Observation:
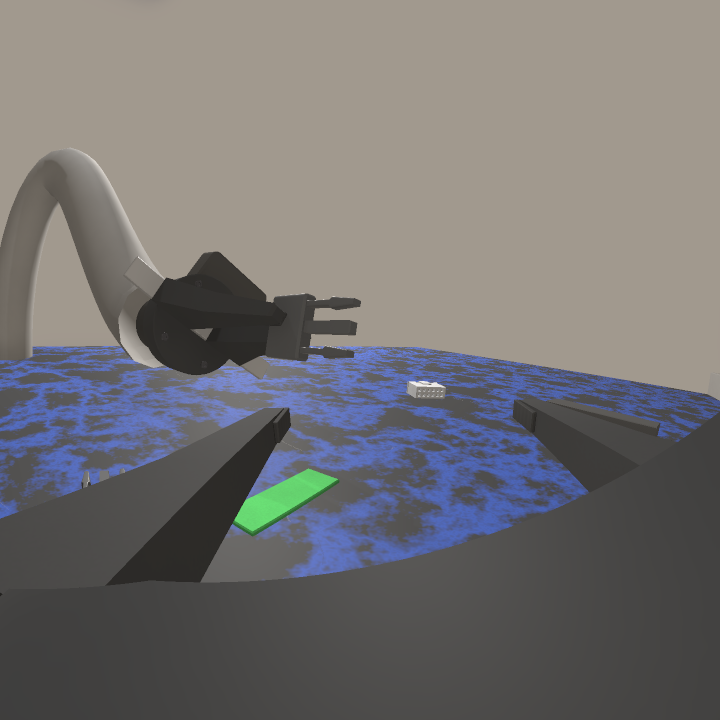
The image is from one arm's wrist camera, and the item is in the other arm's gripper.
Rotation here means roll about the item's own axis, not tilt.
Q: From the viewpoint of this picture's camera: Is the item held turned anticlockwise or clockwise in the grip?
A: anticlockwise
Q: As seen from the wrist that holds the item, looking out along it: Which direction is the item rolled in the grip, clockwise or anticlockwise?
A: clockwise
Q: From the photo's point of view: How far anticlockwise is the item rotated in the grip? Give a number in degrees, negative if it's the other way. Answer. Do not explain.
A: 24
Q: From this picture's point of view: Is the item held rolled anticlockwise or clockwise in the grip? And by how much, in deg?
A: anticlockwise, 24°
